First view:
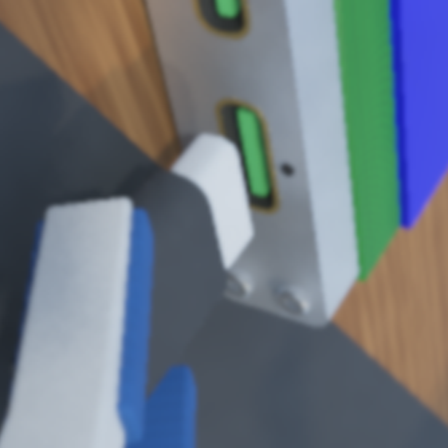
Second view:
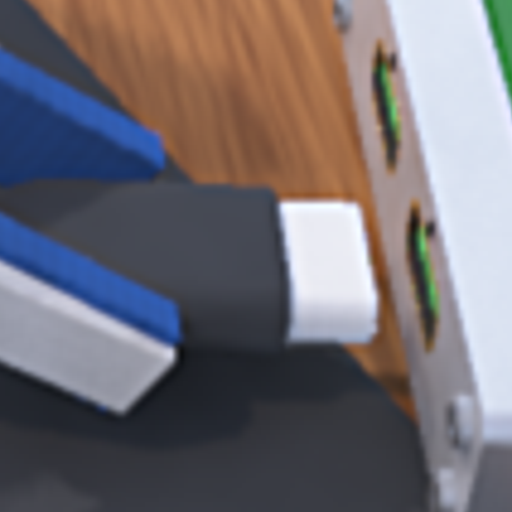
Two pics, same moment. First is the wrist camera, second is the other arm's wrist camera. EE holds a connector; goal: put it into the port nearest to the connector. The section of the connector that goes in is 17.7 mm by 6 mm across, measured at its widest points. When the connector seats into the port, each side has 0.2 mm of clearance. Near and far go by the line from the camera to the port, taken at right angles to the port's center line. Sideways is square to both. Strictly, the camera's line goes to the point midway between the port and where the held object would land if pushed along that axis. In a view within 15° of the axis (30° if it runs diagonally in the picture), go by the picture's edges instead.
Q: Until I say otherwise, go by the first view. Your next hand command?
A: It's lined up and straight, so push it straight in.
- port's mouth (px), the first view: [248, 158]
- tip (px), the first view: [225, 188]
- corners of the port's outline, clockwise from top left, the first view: [217, 99], [260, 109], [277, 213], [238, 202]
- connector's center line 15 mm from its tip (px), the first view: [164, 266]
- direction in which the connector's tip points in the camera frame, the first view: [0.50, -0.70, 0.51]
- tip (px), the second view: [363, 272]
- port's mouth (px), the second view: [421, 274]
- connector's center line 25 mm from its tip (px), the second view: [121, 264]
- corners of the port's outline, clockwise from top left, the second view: [414, 195], [440, 309], [429, 356], [405, 241]
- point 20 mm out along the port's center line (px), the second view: [229, 267]
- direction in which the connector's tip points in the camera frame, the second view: [1.00, 0.04, 0.04]
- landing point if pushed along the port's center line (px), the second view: [421, 274]
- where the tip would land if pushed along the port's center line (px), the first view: [248, 158]

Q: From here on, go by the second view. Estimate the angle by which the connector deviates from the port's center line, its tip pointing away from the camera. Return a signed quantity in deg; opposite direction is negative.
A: 0
